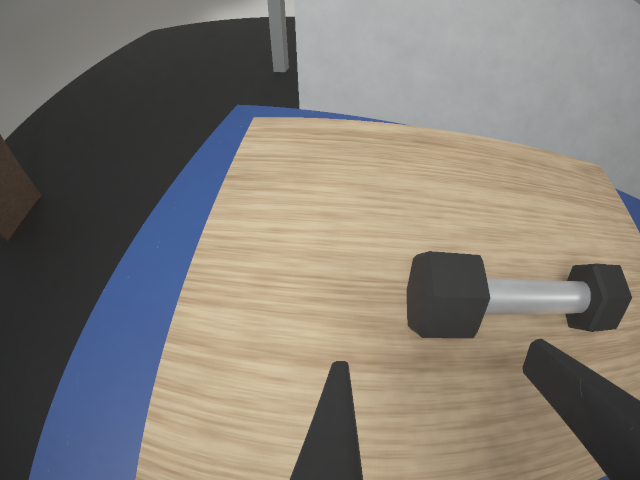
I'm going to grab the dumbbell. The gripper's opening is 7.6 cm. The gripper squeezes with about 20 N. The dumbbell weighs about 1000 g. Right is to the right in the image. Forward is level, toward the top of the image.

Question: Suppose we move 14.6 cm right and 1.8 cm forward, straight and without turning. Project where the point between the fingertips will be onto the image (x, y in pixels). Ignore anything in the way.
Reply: [638, 295]

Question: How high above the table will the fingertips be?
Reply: 7.8 cm

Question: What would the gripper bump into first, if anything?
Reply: Nothing

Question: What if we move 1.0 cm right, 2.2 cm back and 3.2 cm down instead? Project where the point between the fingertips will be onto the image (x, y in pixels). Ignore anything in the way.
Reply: [448, 427]

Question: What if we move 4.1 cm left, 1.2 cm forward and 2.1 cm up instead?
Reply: [341, 325]

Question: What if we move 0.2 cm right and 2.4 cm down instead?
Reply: [432, 381]

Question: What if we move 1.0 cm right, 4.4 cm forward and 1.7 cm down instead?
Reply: [439, 288]

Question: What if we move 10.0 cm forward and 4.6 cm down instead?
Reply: [393, 233]

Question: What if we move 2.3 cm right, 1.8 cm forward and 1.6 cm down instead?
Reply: [473, 335]
